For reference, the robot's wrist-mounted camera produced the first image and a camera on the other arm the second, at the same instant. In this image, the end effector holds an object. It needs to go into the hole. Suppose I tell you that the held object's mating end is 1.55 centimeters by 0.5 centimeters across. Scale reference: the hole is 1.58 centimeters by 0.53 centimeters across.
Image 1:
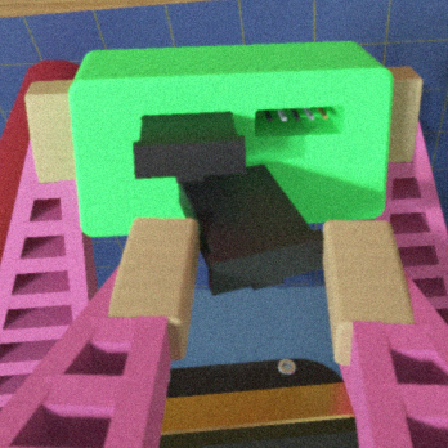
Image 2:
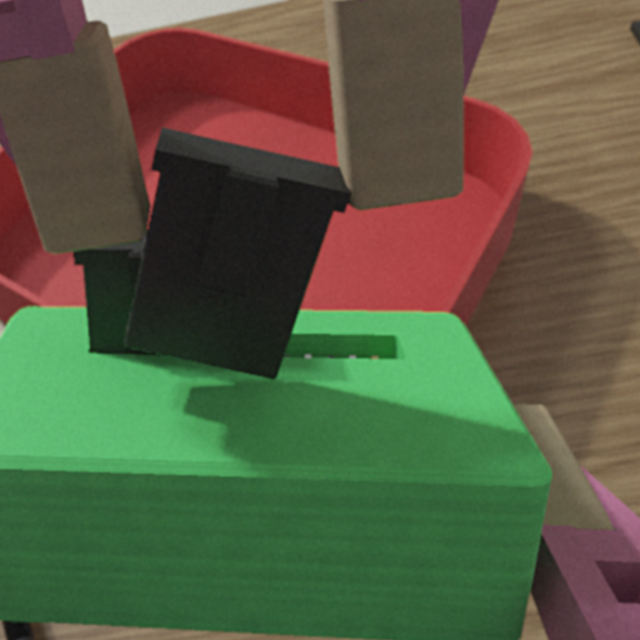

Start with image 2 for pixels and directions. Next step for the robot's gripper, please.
Tilt the object's back end 14° left and 6° away from the camera, pivoting on its leading end. Move the object 13.8 mm right and 9.3 mm away from the camera. Then slide it straight in.
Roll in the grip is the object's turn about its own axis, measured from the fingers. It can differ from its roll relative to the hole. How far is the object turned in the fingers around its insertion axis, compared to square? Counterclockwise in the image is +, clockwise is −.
-2°
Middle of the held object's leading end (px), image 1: (221, 182)
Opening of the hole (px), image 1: (299, 121)
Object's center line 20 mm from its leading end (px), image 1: (266, 259)
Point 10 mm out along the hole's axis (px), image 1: (312, 145)
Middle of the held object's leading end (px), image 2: (201, 349)
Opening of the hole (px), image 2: (331, 345)
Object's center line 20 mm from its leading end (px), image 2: (249, 173)
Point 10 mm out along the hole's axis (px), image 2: (335, 265)
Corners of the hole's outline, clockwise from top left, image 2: (260, 332), (397, 334), (407, 359), (261, 357)
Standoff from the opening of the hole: 4.5 mm
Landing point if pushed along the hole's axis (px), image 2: (202, 386)
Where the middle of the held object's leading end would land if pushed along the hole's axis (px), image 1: (219, 171)
